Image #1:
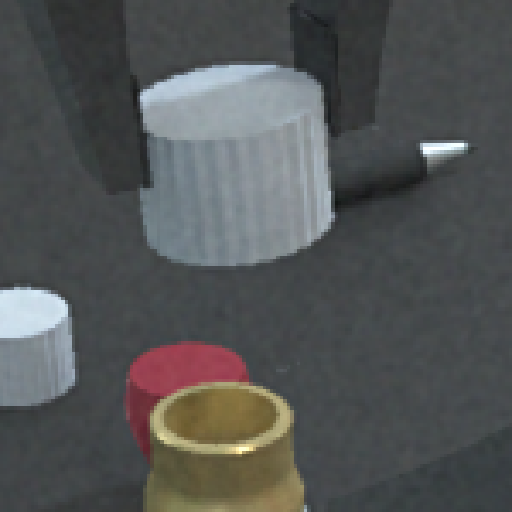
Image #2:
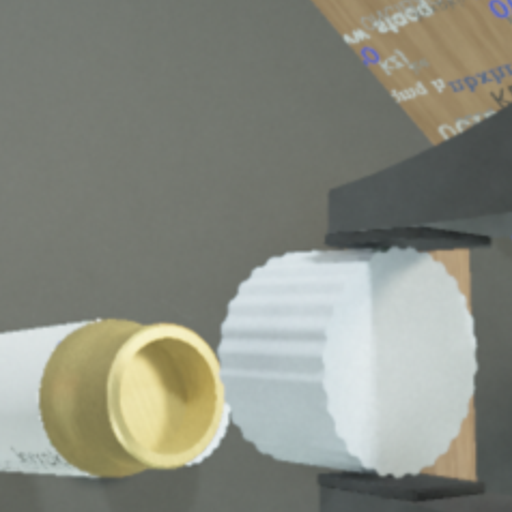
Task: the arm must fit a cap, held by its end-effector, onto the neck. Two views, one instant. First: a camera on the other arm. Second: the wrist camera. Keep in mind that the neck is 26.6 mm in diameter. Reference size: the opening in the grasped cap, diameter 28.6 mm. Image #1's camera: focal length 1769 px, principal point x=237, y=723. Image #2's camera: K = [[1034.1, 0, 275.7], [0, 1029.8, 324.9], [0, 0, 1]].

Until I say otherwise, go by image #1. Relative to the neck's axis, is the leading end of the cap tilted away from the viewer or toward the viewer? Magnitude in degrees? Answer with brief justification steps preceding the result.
Leading end at x=238, y=224
20 mm back along its center line: x=226, y=112
If it were straight, that would be at x=235, y=110
The difference has a component of 1.1 px toward the viewer
At about 2.11 px/mm, that's 1.1 / 2.11 = 0.5 mm
Its back end leans asin(0.5 / 20) = 1° that way, so its leading end points away from the viewer
Answer: Away, 1 degree

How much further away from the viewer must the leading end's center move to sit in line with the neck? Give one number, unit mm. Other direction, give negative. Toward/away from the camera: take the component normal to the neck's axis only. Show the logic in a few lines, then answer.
Image #1: leading end at x=238, y=224, neck at x=220, y=415
Image #2: leading end at x=299, y=357, neck at x=170, y=395
Let g be the gap along the axis, d the offset away from image #1's camera, and s the offset to the right in image #1
s ≈ 4.5 mm
In image #1 it looks 32.8 mm out along the axis: 0.88 g + 0.48 d = 32.8
In image #2 it looks 20.4 mm out along the axis: 0.59 g - 0.75 d + 0.3 s = 20.4
Solving: g = 35.8 mm, d = 2.7 mm
Answer: -2.7

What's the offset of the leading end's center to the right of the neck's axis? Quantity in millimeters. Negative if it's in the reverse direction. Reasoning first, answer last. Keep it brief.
Leading end at x=238, y=224, neck at x=220, y=415
Gap along the axis ≈ 35.8 mm
Pushed straight on, it lands at x=244, y=406
Its miss has a component of 24.3 px to the right
Scale that way ≈ 5.35 px/mm
Offset = 24.3 / 5.35 = 4.5 mm
Answer: 4.5

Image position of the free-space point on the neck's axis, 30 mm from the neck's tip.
x=214, y=263

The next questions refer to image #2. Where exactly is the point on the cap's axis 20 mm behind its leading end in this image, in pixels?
x=395, y=361

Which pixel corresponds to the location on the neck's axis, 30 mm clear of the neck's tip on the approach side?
x=280, y=391

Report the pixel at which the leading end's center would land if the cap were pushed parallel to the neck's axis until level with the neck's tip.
x=165, y=367

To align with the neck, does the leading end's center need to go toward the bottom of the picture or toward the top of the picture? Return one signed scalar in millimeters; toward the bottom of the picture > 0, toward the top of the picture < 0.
5.3

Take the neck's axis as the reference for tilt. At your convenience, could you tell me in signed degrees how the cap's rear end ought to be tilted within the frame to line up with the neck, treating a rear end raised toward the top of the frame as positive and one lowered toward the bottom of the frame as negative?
+5°
